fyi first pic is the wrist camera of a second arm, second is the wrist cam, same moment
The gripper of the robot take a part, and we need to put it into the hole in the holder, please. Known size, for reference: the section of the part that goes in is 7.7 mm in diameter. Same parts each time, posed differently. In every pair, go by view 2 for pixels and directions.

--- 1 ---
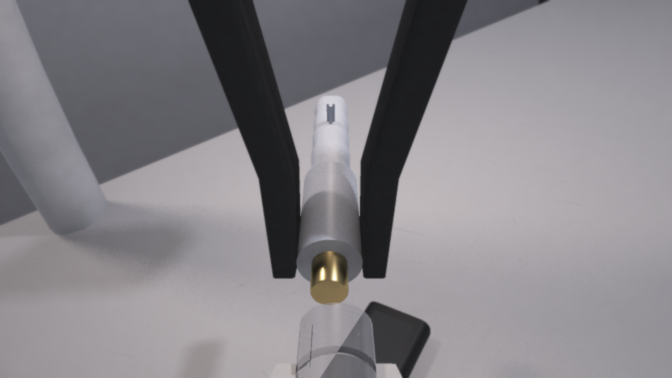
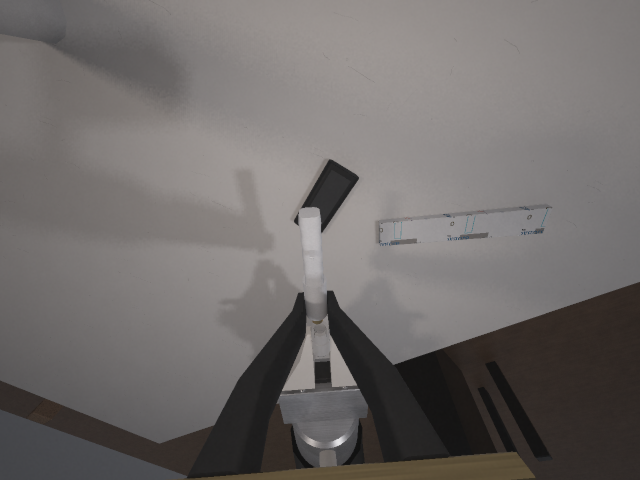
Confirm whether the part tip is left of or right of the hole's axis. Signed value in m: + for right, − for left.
-0.001
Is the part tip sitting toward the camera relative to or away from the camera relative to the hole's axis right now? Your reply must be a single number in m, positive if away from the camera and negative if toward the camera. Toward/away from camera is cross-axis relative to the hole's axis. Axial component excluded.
0.000
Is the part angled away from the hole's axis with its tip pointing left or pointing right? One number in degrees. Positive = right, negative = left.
0
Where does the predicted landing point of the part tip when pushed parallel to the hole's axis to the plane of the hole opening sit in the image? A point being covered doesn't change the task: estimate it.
(318, 328)
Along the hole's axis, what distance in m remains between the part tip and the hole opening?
0.009 m

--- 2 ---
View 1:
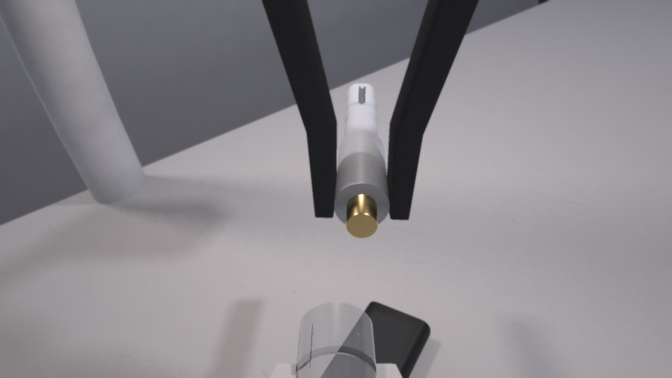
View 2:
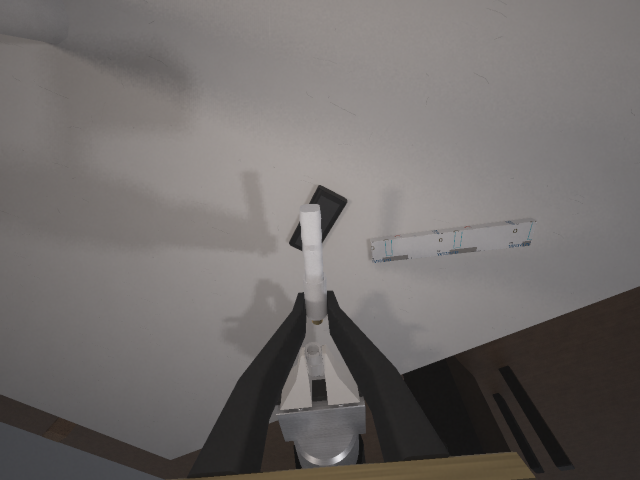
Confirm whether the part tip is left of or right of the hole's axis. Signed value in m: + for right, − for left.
0.006
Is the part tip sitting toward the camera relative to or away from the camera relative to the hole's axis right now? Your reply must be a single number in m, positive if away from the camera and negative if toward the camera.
-0.001
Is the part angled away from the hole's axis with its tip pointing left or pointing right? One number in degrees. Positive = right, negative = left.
-2
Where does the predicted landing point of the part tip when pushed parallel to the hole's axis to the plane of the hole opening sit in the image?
(321, 349)
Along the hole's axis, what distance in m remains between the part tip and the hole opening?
0.030 m

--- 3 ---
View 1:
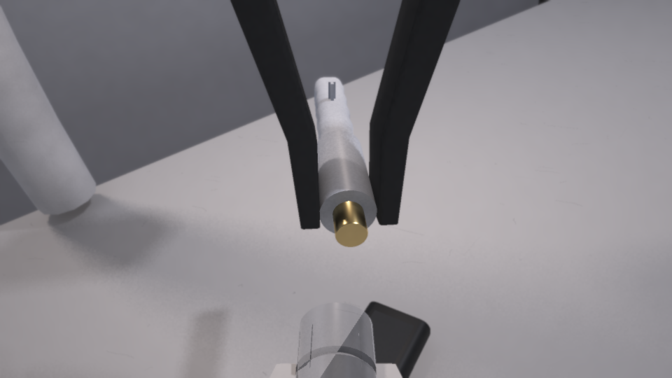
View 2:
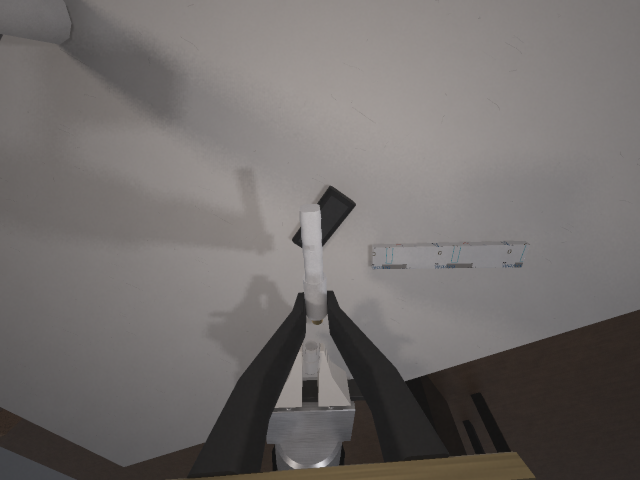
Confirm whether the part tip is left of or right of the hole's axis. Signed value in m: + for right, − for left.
0.004
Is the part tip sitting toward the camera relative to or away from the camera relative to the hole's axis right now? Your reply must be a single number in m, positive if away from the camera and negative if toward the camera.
-0.001
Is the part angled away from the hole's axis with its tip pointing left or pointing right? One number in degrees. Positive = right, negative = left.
4
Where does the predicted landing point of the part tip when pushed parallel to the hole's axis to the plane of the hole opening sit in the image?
(316, 347)
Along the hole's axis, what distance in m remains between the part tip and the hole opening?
0.025 m

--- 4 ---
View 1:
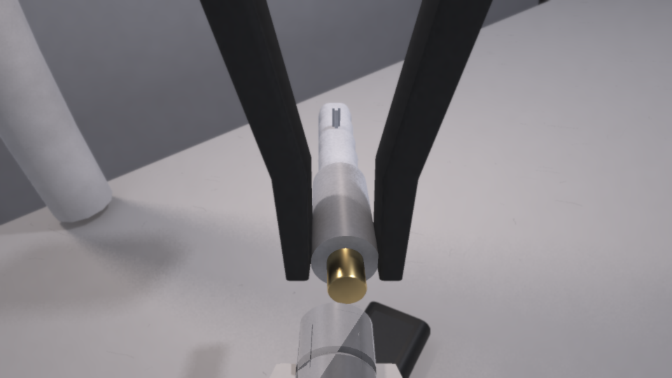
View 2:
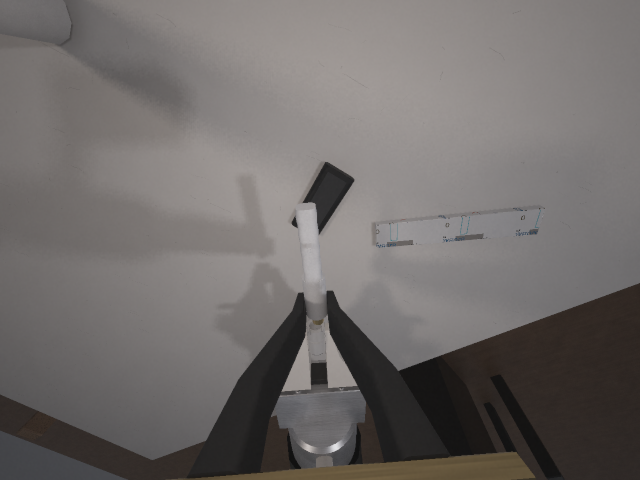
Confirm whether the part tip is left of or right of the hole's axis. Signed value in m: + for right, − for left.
0.002
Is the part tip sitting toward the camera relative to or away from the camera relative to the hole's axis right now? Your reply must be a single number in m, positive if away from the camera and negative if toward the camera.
-0.003
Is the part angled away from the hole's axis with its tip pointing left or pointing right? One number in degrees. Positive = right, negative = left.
2
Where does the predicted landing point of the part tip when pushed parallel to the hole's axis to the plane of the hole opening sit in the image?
(318, 328)
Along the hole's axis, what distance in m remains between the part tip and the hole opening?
0.007 m

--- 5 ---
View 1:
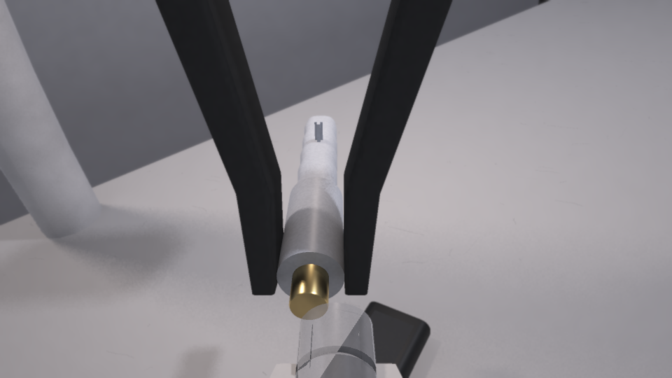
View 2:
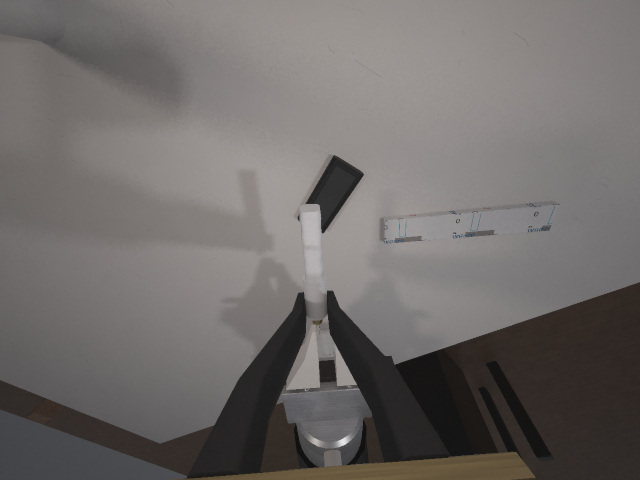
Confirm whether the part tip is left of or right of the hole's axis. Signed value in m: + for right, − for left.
-0.005
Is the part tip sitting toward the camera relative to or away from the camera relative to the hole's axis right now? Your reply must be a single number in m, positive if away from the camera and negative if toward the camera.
0.000
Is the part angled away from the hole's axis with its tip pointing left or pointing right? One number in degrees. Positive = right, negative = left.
0
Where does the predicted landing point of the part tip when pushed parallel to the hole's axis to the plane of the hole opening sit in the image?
(317, 326)
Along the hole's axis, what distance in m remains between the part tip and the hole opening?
0.005 m

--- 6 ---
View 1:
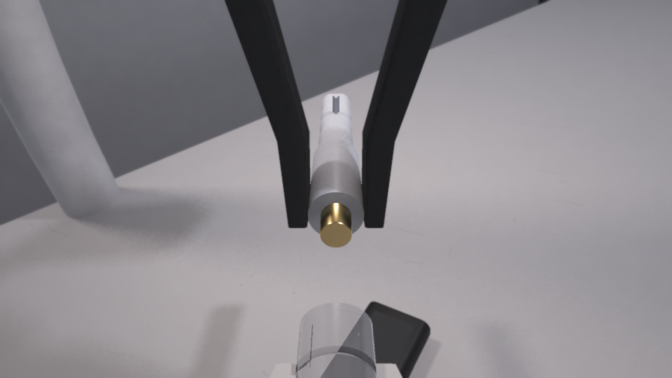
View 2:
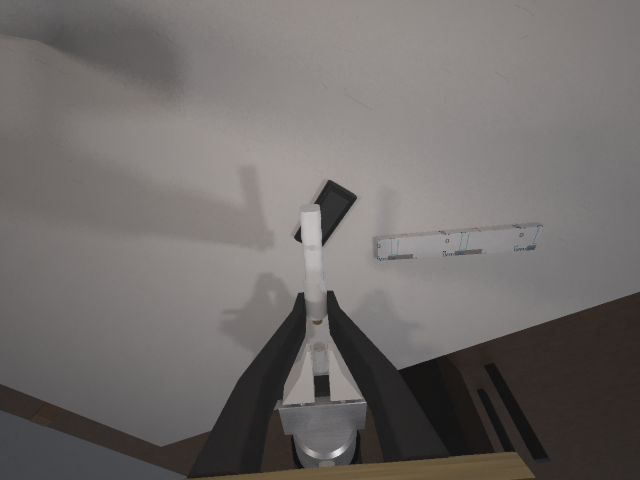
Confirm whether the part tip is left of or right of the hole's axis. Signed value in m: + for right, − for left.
0.000
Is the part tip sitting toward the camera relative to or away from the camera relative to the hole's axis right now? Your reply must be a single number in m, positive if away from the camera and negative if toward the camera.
0.000
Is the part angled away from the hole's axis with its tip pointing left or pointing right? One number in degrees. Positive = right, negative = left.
0
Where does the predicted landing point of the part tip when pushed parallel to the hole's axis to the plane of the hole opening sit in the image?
(319, 346)
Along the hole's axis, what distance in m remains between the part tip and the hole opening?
0.027 m
